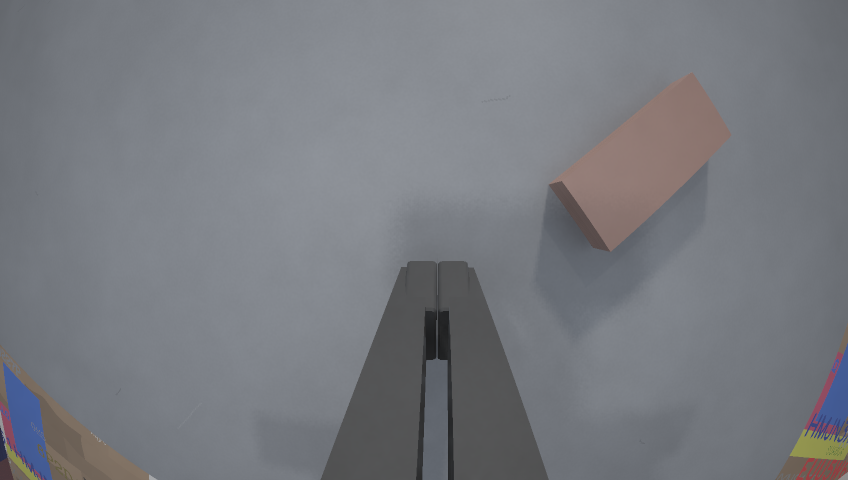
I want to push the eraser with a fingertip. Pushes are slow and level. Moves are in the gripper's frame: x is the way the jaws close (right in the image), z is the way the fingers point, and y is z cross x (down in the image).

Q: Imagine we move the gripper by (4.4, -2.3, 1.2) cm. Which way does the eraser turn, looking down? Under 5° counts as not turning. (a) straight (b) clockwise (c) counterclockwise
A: a

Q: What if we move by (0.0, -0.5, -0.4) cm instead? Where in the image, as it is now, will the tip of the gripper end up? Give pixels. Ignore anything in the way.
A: (437, 280)

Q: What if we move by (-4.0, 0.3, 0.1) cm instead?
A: (285, 288)

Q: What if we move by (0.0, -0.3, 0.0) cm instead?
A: (437, 276)

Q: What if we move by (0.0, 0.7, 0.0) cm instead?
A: (437, 309)

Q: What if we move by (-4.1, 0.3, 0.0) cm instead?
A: (279, 291)
